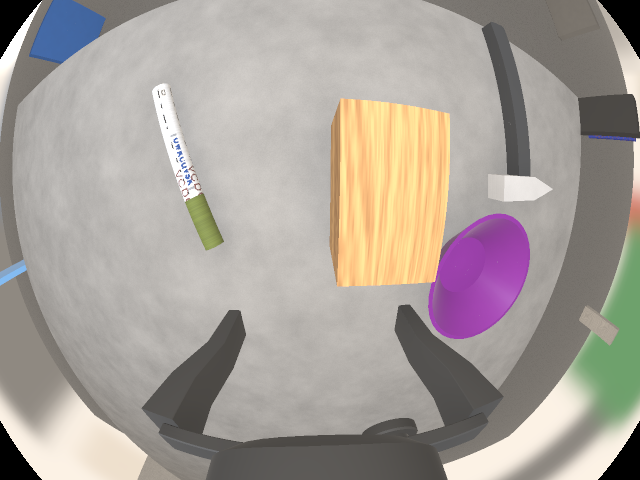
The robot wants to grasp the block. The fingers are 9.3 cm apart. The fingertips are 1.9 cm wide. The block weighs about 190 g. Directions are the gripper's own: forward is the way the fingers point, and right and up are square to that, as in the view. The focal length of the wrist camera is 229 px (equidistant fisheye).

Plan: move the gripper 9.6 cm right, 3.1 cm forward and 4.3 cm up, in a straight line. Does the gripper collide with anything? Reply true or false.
true

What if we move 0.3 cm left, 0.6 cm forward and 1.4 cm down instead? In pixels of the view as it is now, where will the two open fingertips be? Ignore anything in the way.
(246, 333) and (386, 329)

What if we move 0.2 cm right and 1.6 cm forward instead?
(252, 308) and (391, 304)

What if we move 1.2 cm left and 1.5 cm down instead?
(230, 339) and (374, 338)

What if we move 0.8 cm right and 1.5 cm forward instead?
(260, 309) and (400, 304)
